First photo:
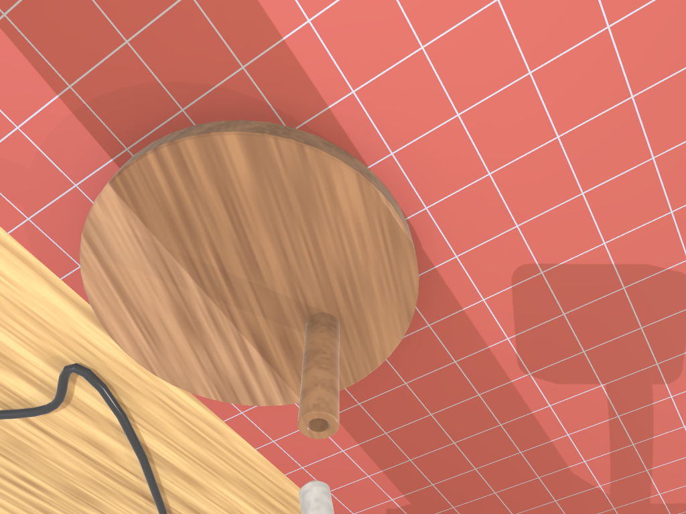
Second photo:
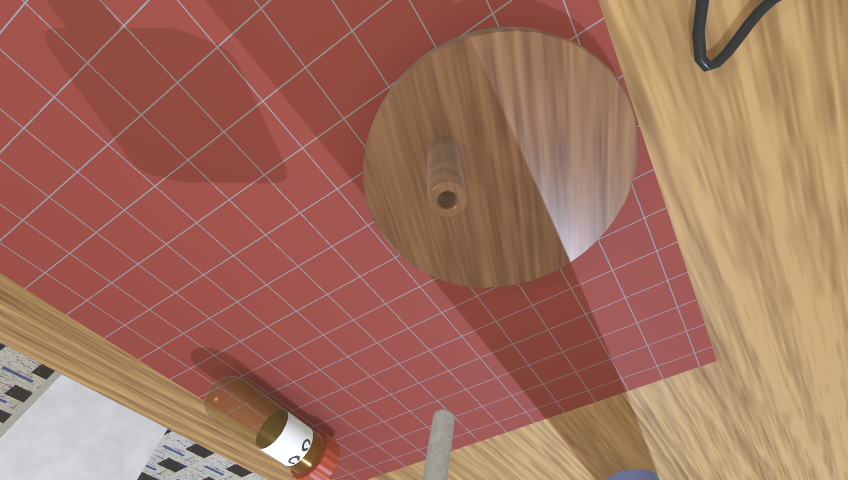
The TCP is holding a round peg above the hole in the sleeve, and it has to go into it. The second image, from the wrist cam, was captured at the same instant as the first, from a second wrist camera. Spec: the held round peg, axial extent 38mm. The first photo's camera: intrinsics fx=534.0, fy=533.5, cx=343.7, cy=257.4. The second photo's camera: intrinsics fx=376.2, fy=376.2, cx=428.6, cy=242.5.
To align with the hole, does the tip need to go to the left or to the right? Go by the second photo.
right
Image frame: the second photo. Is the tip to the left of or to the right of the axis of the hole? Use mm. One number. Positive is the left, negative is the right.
4.5
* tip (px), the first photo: (313, 487)
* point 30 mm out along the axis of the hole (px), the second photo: (453, 259)
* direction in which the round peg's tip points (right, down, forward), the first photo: [-0.18, -0.50, 0.85]
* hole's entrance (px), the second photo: (447, 200)
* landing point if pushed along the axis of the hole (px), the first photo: (321, 323)
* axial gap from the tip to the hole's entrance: 44.5 mm
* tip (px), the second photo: (444, 413)
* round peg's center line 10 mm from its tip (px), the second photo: (438, 452)
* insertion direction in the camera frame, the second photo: [0.00, -0.55, 0.84]
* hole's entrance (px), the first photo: (318, 426)
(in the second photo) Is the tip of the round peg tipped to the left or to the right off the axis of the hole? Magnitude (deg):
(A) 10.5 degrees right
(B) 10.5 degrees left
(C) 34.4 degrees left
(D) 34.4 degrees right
A
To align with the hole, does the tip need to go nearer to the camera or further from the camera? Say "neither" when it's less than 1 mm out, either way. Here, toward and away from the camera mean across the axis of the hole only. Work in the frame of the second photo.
nearer
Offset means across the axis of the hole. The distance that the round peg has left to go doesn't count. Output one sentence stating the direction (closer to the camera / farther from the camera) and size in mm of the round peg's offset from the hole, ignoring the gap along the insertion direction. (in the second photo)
The round peg is 37.8 mm farther from the camera.
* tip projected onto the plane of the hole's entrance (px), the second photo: (439, 297)
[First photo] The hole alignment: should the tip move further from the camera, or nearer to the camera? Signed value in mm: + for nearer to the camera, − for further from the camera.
-38.1
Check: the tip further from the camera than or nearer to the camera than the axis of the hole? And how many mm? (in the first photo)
38.1 mm nearer
